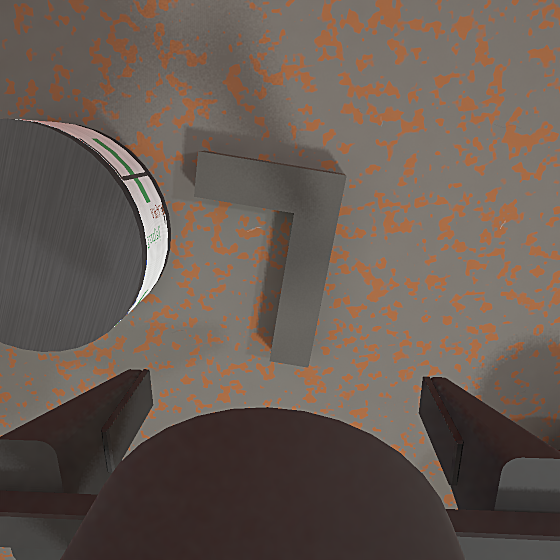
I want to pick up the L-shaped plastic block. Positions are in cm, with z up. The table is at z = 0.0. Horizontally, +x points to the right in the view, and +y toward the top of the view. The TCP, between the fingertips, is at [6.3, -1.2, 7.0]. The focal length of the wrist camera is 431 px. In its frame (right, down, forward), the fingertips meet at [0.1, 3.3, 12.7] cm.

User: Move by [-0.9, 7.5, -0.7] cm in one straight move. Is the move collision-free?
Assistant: Yes.
